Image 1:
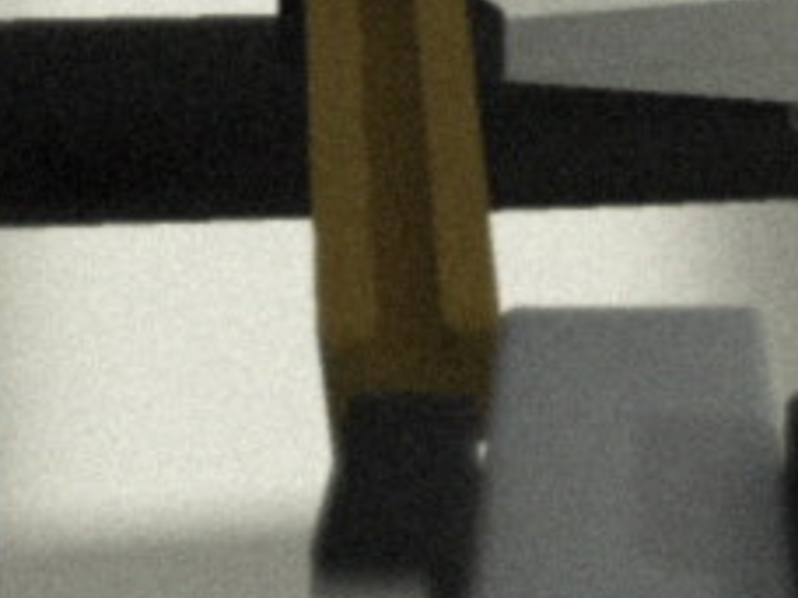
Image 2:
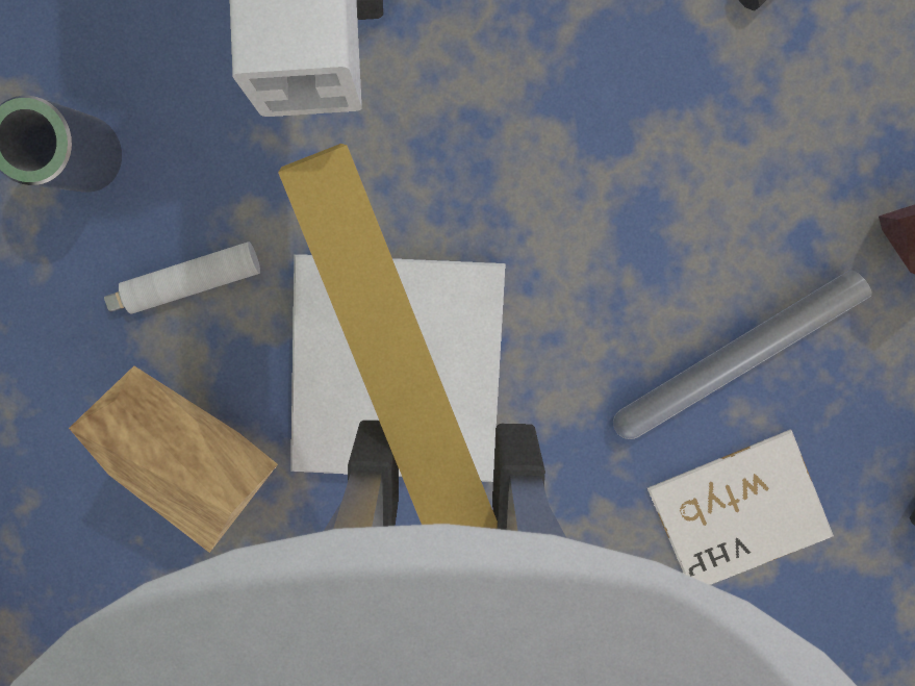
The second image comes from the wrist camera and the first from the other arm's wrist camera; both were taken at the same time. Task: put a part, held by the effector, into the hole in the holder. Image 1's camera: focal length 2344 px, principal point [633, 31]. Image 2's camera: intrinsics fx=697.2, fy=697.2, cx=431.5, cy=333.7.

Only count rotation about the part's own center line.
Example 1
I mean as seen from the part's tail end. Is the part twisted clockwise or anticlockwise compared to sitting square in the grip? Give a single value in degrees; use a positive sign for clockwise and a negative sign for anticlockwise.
+4
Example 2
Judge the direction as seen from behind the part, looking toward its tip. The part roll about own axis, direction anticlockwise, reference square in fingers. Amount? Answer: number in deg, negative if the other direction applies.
-4
